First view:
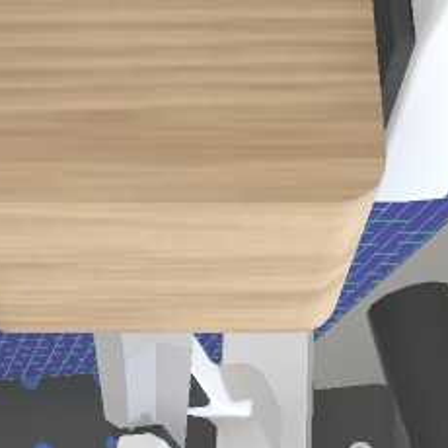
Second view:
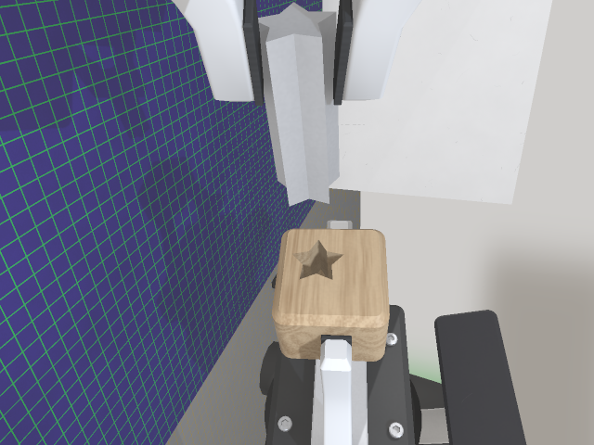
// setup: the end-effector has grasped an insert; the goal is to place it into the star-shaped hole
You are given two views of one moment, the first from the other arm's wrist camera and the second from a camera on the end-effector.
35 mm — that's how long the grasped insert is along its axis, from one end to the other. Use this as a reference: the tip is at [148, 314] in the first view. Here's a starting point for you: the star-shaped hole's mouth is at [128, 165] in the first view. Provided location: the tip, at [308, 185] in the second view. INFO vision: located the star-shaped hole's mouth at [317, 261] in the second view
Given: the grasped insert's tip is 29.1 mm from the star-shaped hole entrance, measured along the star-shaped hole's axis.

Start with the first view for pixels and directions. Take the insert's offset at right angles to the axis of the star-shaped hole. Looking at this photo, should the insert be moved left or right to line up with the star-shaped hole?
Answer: It should be moved left.
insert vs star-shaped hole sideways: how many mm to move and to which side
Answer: 1.6 mm, left
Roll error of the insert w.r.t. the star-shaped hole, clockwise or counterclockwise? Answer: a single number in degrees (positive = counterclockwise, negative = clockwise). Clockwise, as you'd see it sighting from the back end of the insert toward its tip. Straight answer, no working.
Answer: 5
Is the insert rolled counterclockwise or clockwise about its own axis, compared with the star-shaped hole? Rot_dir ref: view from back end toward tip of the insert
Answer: counterclockwise
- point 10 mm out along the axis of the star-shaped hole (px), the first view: [130, 226]
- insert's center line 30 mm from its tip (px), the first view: [149, 409]
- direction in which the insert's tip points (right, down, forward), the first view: [0.00, -0.32, -0.95]
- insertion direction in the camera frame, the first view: [0.00, -0.32, -0.95]
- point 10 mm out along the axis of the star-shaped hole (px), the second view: [315, 236]
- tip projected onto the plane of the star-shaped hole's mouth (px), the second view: [316, 266]
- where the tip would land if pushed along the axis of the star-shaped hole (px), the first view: [146, 162]
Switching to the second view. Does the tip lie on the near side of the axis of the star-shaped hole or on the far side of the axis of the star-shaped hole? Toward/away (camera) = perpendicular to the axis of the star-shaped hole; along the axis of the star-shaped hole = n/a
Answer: near side
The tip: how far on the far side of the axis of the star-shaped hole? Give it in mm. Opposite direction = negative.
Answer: -1.6
